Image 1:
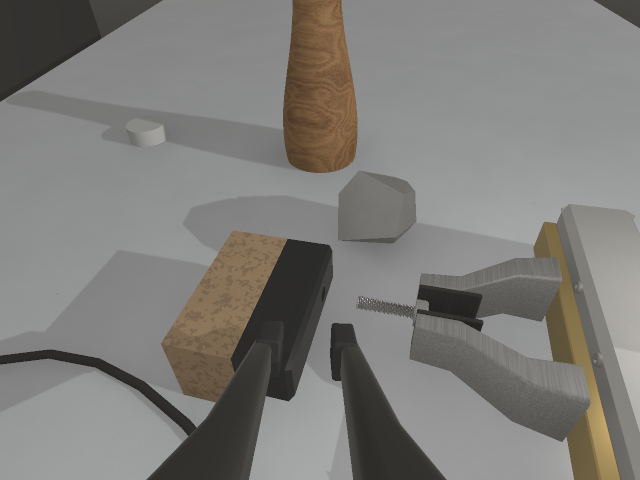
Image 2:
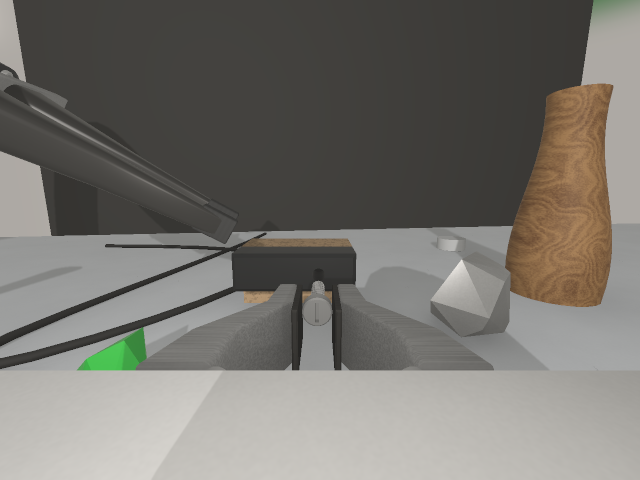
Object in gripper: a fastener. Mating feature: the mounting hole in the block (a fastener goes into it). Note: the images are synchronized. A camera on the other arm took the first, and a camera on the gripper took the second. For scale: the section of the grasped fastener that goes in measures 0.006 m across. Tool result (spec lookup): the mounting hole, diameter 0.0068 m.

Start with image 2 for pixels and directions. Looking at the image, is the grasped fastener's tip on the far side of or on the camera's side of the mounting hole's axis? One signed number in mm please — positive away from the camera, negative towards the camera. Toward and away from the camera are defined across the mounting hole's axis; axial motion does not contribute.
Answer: +1
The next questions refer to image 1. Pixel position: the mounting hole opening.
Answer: [323, 294]
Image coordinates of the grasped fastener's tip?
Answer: [357, 302]
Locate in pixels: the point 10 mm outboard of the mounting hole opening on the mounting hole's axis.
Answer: [346, 298]
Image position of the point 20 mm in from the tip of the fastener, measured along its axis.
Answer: [405, 310]
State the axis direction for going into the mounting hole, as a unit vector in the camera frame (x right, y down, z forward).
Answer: [-0.97, -0.14, 0.20]
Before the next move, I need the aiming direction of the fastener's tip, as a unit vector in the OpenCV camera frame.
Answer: [-0.97, -0.15, 0.21]
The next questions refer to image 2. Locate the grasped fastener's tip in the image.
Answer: [318, 286]
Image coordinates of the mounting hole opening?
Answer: [318, 274]
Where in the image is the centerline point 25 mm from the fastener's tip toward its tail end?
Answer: [317, 308]
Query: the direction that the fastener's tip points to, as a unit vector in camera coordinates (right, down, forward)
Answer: [0.01, -0.18, 0.98]
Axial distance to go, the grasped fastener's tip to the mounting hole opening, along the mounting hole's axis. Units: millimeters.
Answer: 15 mm
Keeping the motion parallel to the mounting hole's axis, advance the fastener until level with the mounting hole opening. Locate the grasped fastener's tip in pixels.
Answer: [318, 276]
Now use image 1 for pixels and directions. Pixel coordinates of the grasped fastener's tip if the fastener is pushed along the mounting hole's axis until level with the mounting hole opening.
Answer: [323, 296]
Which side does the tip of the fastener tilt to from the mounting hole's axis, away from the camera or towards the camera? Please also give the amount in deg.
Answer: 0°
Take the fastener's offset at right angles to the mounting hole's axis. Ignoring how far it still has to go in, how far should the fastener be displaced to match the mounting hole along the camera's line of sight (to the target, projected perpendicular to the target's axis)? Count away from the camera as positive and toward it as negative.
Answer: -1 mm
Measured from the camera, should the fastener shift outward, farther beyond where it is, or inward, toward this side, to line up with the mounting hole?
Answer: Inward
